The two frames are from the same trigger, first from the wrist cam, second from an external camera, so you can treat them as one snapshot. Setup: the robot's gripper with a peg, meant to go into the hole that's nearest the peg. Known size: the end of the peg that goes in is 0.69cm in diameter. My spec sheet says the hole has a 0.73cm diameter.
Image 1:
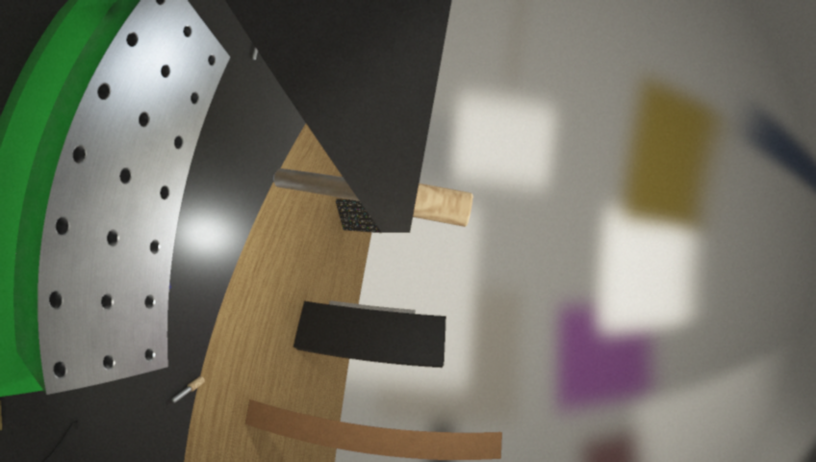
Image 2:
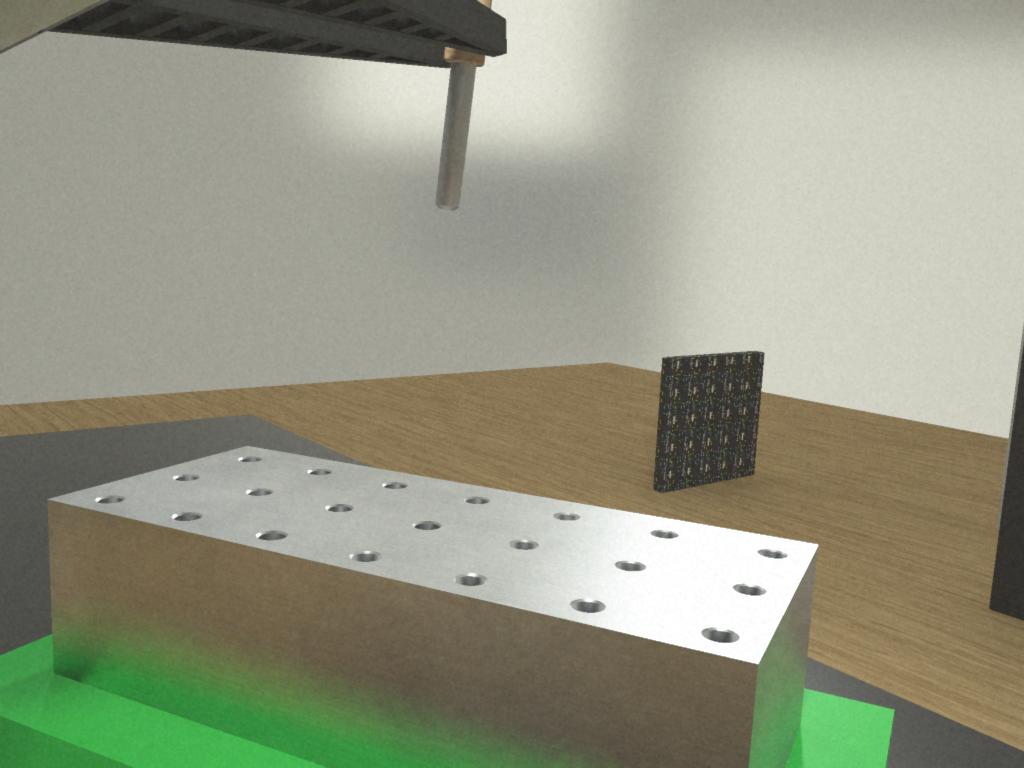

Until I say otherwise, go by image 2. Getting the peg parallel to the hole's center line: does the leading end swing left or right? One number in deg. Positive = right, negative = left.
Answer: 5
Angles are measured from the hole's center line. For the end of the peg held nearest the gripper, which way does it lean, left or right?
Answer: right
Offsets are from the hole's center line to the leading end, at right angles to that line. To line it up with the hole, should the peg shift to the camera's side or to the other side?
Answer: the camera's side
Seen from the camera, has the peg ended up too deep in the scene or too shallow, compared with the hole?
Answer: Too deep
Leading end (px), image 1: (276,177)
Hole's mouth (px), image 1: (125,175)
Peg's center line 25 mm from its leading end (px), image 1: (339,187)
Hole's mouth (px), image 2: (427,525)
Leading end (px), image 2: (446,209)
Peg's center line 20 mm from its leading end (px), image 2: (455,135)
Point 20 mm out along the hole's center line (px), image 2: (429,457)
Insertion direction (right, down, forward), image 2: [-0.04, 0.99, 0.16]
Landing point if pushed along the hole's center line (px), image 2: (437,519)
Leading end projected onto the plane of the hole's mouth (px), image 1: (135,178)
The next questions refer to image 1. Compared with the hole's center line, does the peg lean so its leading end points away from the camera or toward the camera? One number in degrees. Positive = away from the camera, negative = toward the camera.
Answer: 4
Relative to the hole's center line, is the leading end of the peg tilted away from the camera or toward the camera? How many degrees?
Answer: 4 degrees away
